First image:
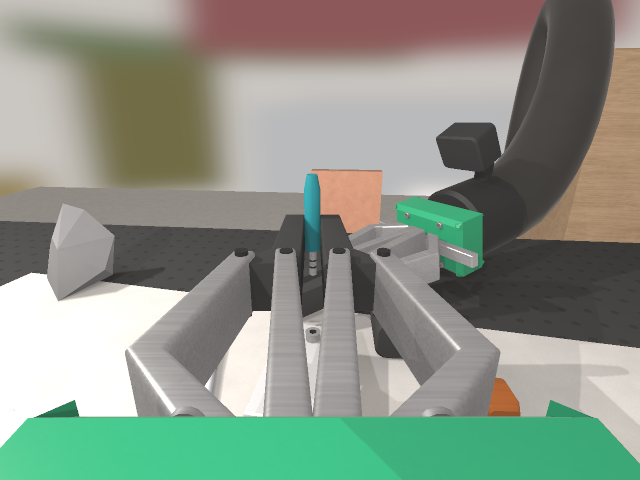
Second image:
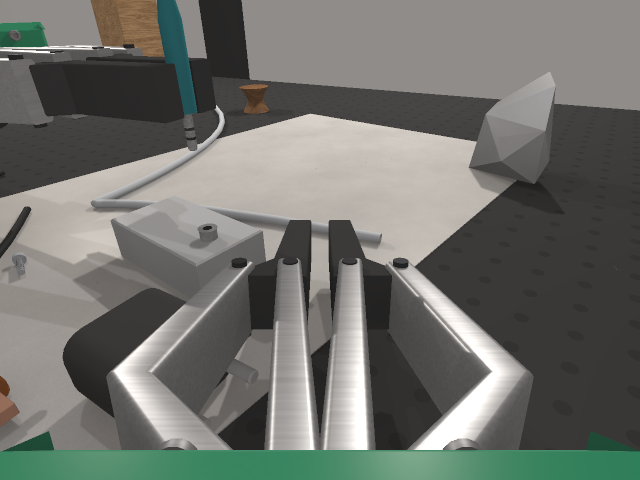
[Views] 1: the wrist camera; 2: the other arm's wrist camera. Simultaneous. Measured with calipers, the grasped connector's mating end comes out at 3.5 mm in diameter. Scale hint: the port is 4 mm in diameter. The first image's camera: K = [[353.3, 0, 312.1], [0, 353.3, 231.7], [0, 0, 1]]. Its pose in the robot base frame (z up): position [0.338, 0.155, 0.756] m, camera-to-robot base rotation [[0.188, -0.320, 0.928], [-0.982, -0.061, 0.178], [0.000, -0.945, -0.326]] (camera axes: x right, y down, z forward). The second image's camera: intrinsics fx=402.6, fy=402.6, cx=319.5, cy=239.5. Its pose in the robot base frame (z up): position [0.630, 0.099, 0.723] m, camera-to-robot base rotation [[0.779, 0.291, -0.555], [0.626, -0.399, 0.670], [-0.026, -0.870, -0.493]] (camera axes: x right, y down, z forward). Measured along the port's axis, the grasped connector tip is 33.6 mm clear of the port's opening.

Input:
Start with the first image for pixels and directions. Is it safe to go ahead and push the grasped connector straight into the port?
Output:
Yes. It's lined up and straight, so slide it straight in.
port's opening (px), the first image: (312, 331)
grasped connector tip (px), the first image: (313, 274)
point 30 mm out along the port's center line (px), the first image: (313, 281)
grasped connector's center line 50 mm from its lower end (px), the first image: (312, 176)
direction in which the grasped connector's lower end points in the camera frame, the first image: [0.01, 0.94, 0.33]
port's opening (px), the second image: (207, 228)
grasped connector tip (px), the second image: (193, 150)
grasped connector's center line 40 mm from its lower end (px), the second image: (172, 32)
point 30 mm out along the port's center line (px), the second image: (194, 159)
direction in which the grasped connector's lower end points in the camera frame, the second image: [0.02, 0.87, 0.48]
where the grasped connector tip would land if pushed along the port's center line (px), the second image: (207, 228)
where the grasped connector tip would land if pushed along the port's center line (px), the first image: (313, 331)
